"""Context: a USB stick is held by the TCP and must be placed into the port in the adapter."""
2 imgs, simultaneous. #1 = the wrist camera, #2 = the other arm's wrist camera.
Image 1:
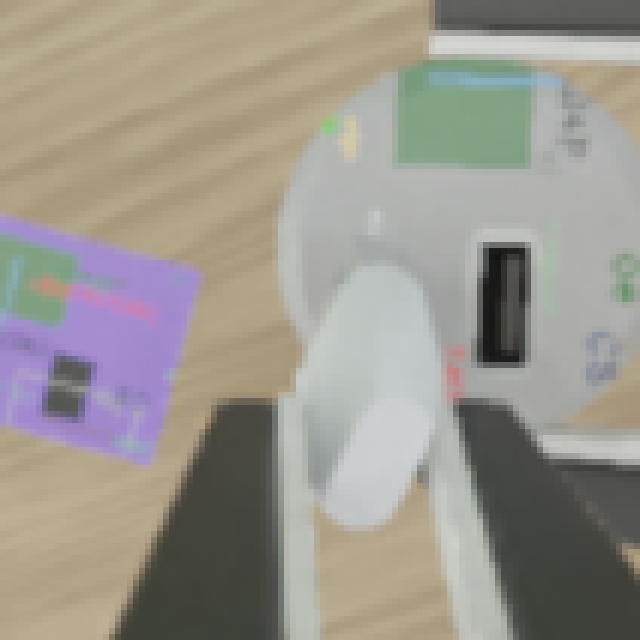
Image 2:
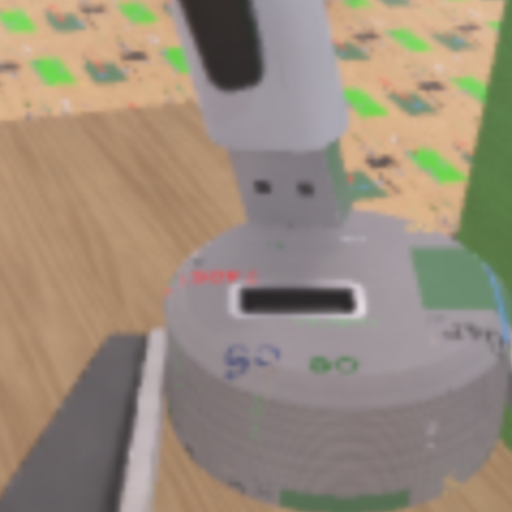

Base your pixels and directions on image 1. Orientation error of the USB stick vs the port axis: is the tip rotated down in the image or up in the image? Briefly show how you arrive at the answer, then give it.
Tip at [351, 291]
30 mm back along its center line: [373, 434]
If it were straight, that would be at [323, 351]
The difference has a component of 84.7 px down in the image
At about 12.16 px/mm, that's 84.7 / 12.16 = 7.0 mm
Its tail end leans asin(7.0 / 30) = 13° that way, so its tip points up in the image
Answer: up

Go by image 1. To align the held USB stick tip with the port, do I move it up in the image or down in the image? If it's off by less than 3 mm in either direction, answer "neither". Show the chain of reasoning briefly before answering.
Tip at [351, 291], port at [503, 304]
Gap along the axis ≈ 2.3 mm
Pushed straight in, it lands at [353, 288]
Its miss has a component of 13.8 px up in the image
Scale that way ≈ 10.0 px/mm
Offset = 13.8 / 10.0 = 1.4 mm
Answer: neither

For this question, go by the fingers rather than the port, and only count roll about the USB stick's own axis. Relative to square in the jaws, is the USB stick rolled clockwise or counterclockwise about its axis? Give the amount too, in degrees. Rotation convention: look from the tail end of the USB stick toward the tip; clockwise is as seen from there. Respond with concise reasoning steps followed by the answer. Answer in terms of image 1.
Across its tip, its midline runs from [330, 283] to [372, 299]
Square in the fingers, that would run from [328, 291] to [374, 291]
So it's rolled about 22° clockwise
Answer: 22 degrees clockwise

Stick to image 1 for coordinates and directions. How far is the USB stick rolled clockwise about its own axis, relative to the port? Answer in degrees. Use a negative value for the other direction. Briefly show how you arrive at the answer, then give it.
Across its tip, its midline runs from [330, 283] to [372, 299]
Matched to the port, that would run from [328, 291] to [374, 292]
So it's rolled about 22° clockwise
Answer: 22

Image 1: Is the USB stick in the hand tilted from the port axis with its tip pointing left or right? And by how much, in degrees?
8 degrees left

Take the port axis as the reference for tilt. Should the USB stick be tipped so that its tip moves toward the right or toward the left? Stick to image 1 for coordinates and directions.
Its tip should move toward the right.

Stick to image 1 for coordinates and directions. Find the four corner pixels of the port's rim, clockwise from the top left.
[480, 239], [532, 242], [526, 369], [474, 366]

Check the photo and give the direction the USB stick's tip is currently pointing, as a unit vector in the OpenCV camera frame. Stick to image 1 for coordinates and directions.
[-0.02, -0.35, 0.94]

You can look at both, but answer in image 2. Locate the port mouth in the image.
[297, 300]

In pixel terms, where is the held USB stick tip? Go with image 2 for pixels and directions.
[300, 214]

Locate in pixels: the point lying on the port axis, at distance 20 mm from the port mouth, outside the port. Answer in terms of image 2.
[301, 131]

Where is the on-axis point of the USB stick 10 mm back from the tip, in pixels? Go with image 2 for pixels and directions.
[282, 145]

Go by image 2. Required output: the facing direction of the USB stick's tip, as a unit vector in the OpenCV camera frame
[0.23, 0.77, 0.59]

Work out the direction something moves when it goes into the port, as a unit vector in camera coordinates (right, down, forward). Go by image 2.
[0.00, 0.87, 0.49]

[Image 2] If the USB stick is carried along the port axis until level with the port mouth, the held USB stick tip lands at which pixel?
[300, 230]
